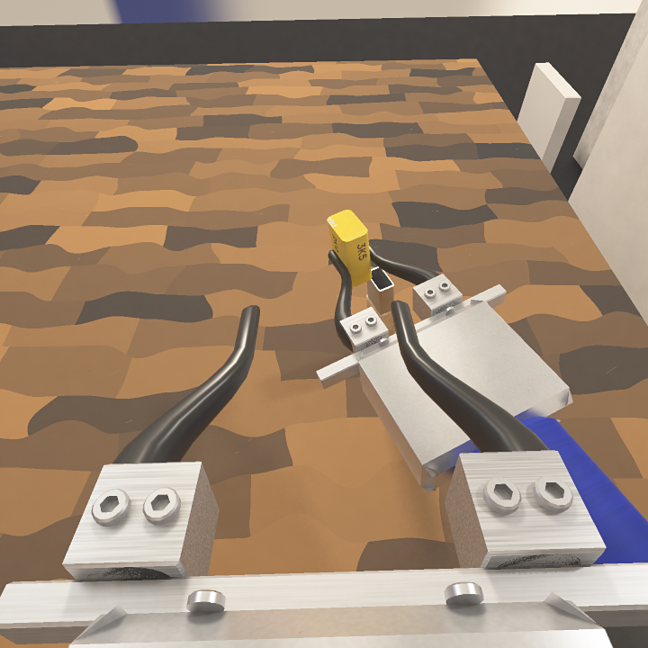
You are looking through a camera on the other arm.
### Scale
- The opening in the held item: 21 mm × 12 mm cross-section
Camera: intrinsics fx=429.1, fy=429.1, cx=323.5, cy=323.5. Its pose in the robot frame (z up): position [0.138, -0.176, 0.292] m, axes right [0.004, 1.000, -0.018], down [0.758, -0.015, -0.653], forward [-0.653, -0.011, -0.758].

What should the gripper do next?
Twist the held item 2° clockwise, as seen from its back end. Shift the held item 15 mm right and 6 mm to the far side. Then slide it straight on.
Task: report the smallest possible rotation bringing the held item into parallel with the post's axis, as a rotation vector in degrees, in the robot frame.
[-1, -1, 0]
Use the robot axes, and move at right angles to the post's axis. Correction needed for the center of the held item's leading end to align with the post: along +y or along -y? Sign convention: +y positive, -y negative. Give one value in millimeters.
15
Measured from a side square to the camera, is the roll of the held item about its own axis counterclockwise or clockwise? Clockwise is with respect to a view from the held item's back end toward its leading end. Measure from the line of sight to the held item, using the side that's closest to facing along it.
Counterclockwise
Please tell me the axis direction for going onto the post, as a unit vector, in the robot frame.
[-0.04, 0.11, -0.99]
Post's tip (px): [379, 278]
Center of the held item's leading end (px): [353, 271]
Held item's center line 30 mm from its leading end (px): [347, 231]
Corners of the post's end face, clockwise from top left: [365, 271], [380, 265], [395, 285], [379, 291]
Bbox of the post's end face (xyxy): [365, 265, 395, 291]
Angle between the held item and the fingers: 90°
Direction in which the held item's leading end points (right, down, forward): [0.15, 0.60, 0.78]
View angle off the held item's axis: 44°
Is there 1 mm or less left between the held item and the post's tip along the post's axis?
No
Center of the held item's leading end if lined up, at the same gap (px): [379, 261]
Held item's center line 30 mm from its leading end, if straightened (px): [349, 231]
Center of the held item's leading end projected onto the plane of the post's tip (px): [355, 288]
